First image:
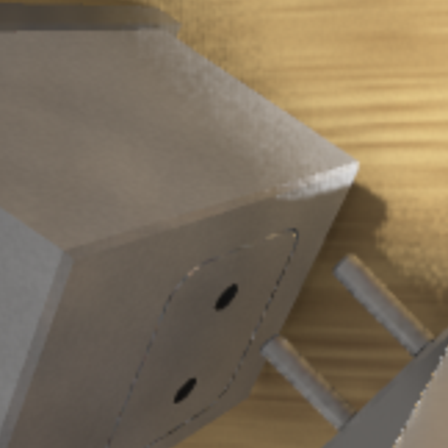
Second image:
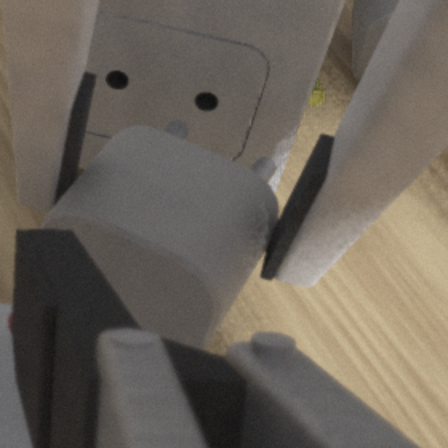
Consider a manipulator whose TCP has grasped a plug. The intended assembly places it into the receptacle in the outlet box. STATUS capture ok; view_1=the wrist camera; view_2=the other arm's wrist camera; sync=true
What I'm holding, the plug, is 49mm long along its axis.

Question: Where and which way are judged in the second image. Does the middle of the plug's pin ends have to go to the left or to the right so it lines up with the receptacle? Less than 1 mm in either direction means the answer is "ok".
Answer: left
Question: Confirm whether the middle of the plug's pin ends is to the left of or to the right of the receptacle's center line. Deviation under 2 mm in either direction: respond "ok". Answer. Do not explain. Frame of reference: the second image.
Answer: right
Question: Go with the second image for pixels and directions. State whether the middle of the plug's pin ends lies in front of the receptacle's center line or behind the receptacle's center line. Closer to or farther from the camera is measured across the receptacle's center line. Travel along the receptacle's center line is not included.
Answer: behind
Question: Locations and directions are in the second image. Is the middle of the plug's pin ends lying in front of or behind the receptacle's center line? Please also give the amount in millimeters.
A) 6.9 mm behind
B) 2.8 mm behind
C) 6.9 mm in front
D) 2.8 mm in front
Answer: B
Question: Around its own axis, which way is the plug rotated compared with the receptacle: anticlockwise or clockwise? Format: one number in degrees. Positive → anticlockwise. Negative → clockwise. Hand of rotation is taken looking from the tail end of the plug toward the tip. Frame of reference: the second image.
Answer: -1
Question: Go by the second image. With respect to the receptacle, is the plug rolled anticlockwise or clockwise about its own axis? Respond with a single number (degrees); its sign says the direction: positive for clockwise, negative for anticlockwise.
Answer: 1
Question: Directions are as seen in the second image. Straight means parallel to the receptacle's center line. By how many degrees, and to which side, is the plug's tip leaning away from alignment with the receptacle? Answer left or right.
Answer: 14 degrees, right
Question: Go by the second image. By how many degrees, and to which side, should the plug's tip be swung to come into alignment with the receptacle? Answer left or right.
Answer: 14 degrees, left
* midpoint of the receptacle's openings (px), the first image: (205, 345)
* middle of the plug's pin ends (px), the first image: (304, 302)
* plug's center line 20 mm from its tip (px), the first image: (396, 397)
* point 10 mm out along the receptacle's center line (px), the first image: (258, 381)
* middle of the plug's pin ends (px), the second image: (222, 145)
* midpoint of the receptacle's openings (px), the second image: (161, 90)
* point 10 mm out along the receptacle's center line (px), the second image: (153, 117)
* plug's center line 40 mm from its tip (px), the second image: (140, 259)
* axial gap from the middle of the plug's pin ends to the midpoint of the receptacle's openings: 10.1 mm
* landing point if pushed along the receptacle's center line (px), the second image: (228, 117)
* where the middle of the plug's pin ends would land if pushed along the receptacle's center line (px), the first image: (249, 265)
